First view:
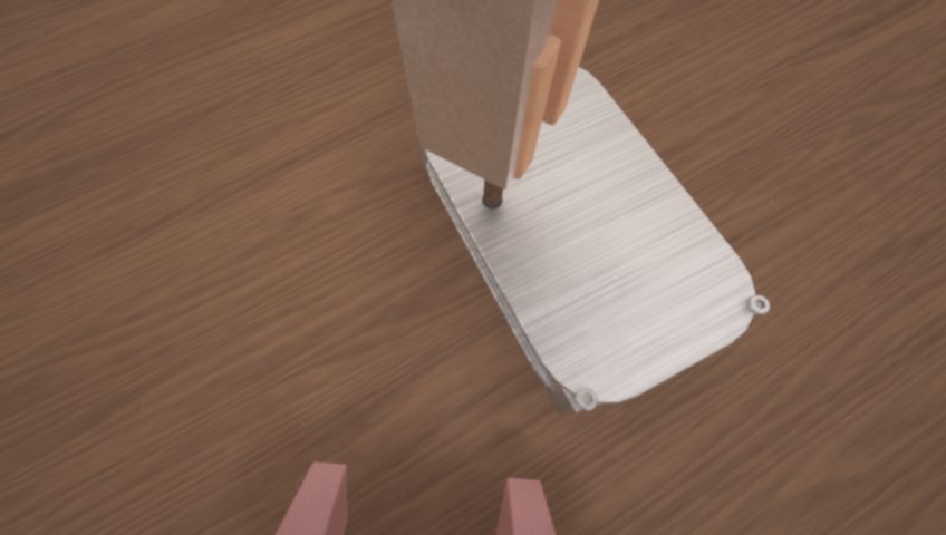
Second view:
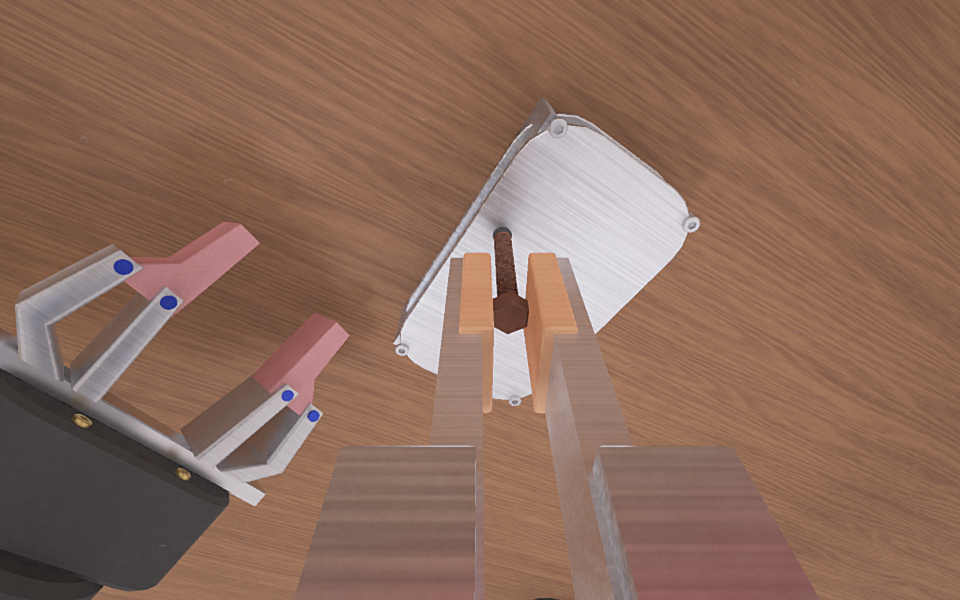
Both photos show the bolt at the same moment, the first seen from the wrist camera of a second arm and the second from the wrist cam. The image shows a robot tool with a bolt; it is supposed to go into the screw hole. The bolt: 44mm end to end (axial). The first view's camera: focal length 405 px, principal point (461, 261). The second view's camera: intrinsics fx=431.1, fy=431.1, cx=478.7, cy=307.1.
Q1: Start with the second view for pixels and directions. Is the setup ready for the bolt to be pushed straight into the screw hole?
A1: Yes. It's lined up and straight, so slide it straight in.
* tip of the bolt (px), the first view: (492, 196)
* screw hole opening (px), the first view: (492, 199)
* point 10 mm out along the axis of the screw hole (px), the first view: (493, 182)
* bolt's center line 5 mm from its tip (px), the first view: (493, 187)
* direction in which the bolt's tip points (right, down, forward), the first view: [0.03, 0.34, 0.94]
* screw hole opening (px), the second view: (502, 235)
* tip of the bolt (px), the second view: (502, 238)
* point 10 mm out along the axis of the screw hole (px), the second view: (503, 249)
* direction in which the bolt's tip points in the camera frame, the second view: [0.00, -0.58, 0.81]
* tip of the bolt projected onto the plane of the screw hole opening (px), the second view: (502, 235)
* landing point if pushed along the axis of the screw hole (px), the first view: (492, 199)
